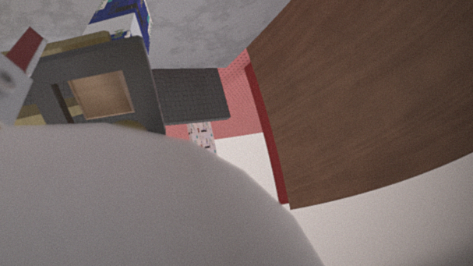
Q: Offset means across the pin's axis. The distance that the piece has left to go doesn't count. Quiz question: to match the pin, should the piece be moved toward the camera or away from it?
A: Away from it
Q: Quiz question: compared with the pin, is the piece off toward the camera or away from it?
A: Toward it
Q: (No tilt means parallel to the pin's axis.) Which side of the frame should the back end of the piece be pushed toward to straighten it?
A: Left
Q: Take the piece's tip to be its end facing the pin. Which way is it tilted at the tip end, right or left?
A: left
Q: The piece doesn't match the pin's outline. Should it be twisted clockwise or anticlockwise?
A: anticlockwise
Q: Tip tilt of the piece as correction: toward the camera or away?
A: As correction, the tip should be tilted 2° toward the camera.
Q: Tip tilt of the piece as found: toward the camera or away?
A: As found, the tip is tilted 2° away from the camera.
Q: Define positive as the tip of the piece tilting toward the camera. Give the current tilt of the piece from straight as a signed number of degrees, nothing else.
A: -2
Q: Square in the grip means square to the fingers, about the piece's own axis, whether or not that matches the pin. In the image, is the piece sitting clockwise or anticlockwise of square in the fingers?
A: clockwise
